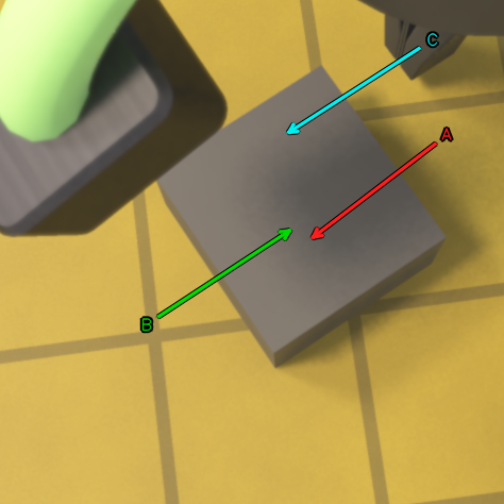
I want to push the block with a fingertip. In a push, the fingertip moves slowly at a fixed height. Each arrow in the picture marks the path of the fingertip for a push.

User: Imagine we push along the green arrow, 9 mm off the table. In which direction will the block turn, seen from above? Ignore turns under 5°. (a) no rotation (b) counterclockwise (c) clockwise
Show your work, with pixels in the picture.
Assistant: The push goes from (158, 316) to (289, 230).
In the picture, it goes mostly right.
The center of mass is at (298, 220). Projected to the push's height, it's at (297, 225).
The push's line passes through the center of mass.
Pushing right, through the center of mass, slides it with almost no turn.
Answer: a
